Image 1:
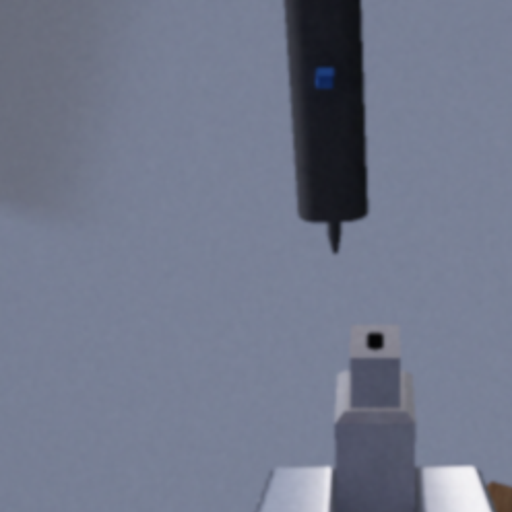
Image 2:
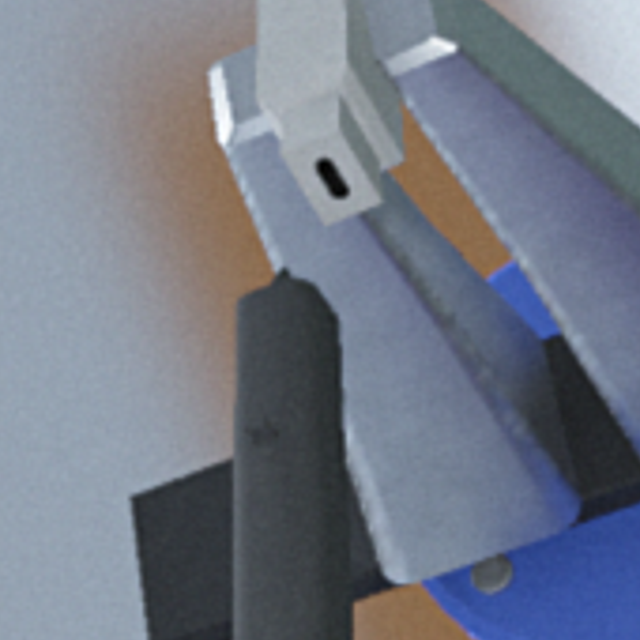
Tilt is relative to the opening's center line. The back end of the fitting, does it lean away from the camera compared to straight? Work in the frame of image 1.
No
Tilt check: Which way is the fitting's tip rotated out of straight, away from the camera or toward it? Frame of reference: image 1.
The tip is rotated 5° away from the camera.
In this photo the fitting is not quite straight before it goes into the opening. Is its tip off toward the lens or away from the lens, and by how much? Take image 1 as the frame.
Away from the lens, 5°
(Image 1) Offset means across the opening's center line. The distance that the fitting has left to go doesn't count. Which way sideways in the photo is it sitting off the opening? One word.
left
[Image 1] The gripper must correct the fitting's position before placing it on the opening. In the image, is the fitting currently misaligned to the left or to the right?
To the left
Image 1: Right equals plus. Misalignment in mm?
-4 mm
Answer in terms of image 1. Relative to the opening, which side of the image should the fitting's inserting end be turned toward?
Left
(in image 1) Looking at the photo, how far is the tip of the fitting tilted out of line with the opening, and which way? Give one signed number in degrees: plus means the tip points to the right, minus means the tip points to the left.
2°
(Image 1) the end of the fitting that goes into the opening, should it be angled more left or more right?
left
